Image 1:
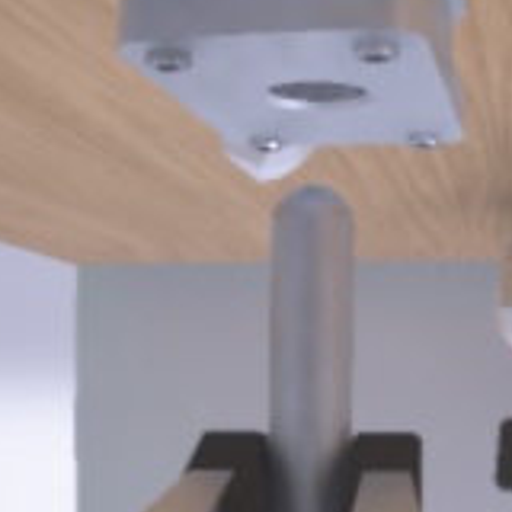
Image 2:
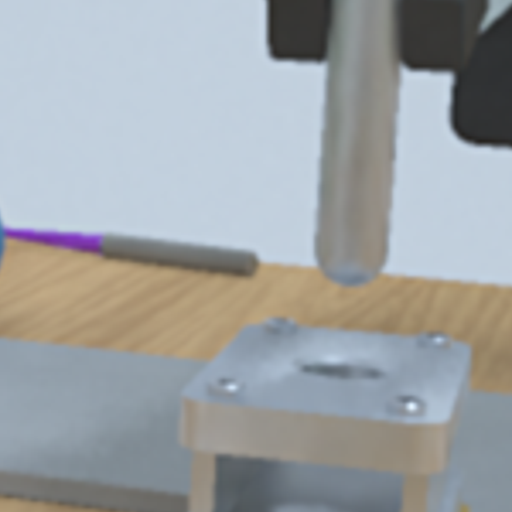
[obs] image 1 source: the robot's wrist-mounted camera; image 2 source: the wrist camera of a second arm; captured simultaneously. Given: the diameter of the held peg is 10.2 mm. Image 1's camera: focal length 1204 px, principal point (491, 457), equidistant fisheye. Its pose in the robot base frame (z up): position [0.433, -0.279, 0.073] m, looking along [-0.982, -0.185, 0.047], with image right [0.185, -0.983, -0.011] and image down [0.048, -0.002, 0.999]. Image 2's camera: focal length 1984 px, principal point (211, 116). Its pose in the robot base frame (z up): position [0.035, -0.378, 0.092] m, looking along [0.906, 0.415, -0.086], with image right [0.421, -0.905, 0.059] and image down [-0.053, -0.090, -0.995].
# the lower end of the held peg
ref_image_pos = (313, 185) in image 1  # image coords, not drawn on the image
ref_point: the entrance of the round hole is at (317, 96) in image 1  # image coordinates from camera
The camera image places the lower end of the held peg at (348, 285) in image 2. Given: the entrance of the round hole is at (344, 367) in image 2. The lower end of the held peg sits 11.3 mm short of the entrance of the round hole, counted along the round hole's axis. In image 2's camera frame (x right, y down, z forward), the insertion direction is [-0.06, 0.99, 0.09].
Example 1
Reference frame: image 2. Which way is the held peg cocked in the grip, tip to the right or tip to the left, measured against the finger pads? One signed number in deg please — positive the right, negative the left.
0
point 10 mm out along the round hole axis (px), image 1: (314, 175)
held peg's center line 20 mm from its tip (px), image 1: (310, 349)
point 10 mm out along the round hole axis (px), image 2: (348, 295)
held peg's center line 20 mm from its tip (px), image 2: (358, 140)
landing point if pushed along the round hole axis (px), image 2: (343, 367)
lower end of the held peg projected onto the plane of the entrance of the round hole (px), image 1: (316, 96)
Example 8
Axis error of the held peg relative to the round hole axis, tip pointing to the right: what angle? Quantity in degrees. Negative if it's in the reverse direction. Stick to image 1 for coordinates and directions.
0
